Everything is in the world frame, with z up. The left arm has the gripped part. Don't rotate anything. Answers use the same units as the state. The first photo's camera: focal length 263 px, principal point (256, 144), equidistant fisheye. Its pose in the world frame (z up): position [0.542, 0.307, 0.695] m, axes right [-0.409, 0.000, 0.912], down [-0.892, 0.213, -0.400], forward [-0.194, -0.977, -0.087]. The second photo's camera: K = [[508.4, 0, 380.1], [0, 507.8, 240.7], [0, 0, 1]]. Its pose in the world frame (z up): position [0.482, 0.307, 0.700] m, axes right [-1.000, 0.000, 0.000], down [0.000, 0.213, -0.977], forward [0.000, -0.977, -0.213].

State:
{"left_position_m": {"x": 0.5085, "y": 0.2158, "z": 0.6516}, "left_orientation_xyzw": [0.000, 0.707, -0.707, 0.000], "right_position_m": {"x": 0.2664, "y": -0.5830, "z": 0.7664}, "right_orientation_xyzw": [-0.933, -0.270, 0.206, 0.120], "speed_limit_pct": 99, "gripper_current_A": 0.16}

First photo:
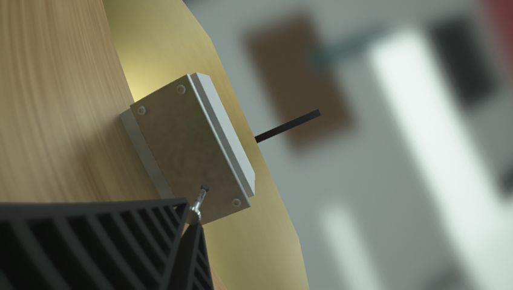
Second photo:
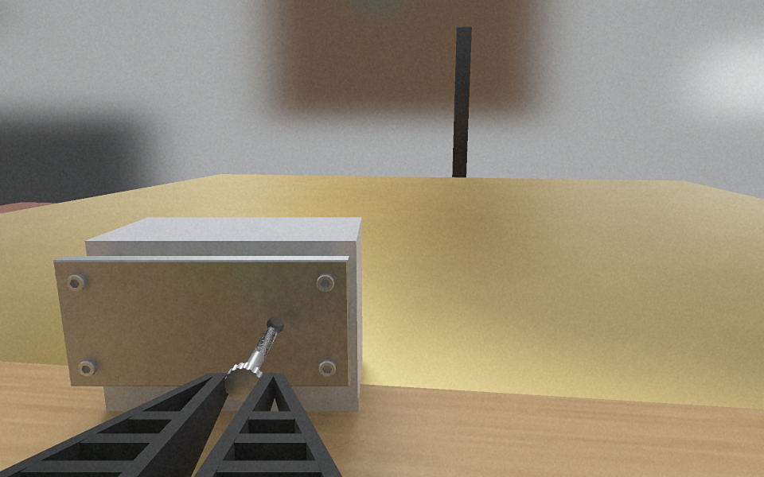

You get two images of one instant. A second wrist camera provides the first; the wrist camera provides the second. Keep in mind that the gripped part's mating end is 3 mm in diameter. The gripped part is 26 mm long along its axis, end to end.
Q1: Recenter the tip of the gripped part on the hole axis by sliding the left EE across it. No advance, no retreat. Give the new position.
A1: {"x": 0.5085, "y": 0.2158, "z": 0.6516}

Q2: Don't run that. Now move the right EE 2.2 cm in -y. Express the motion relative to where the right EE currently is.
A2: {"x": 0.0000, "y": -0.0220, "z": 0.0000}
